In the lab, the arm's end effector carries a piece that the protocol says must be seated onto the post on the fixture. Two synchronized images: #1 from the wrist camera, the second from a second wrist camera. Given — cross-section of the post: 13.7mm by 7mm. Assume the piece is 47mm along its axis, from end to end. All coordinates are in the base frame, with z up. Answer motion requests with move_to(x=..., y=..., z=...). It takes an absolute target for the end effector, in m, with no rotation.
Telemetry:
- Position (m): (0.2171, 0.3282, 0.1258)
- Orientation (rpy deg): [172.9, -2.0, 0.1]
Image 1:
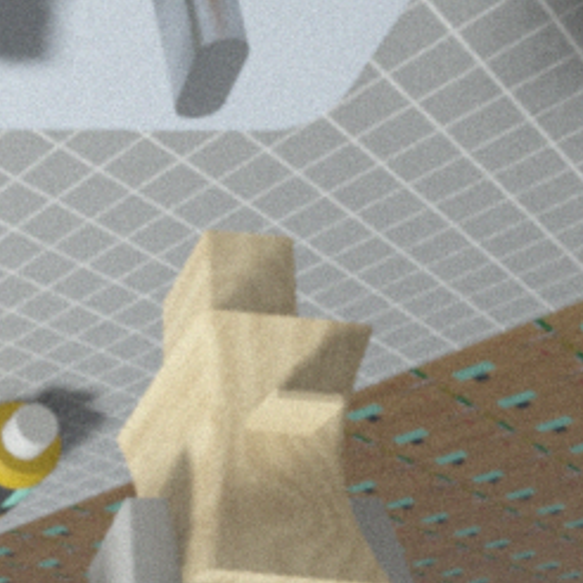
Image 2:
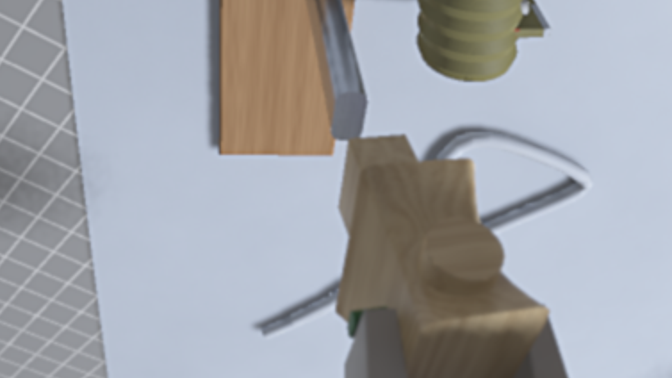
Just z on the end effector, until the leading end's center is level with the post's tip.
move_to(x=0.2171, y=0.3282, z=0.1010)
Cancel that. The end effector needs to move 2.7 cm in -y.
move_to(x=0.2171, y=0.3012, z=0.1258)
